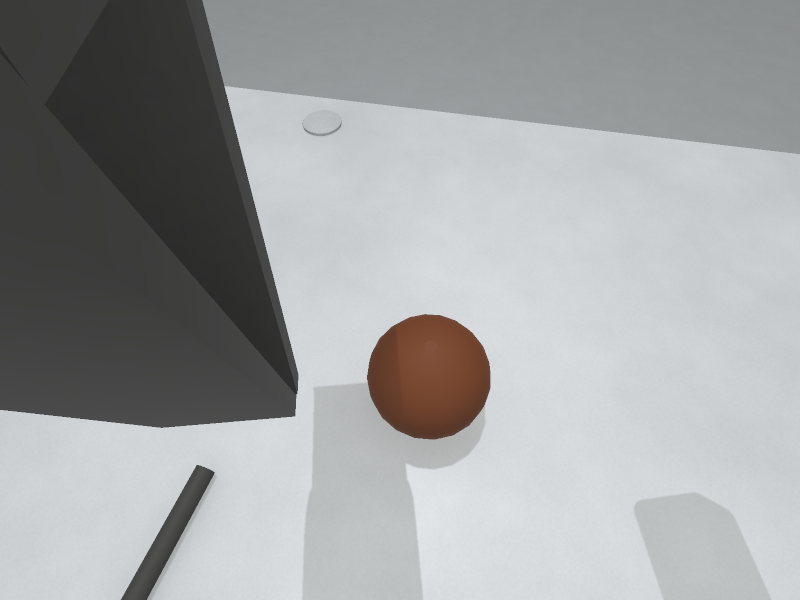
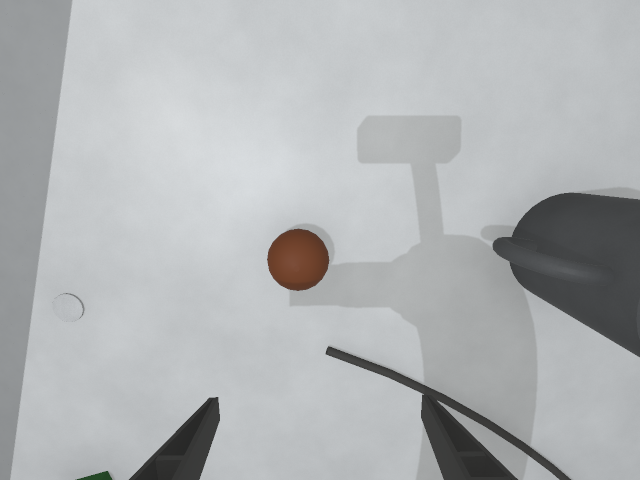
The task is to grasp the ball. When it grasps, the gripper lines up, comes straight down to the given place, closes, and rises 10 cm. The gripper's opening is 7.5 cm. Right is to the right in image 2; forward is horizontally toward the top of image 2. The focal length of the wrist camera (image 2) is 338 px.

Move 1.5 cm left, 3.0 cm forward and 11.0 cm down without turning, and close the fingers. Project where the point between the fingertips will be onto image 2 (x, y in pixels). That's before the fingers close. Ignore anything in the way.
(297, 253)

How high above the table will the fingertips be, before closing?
2.4 cm

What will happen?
It's held firmly, and lifts cleanly.

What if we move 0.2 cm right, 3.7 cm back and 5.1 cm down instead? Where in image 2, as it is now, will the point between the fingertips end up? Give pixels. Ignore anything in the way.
(322, 400)

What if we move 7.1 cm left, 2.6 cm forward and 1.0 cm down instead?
(134, 331)
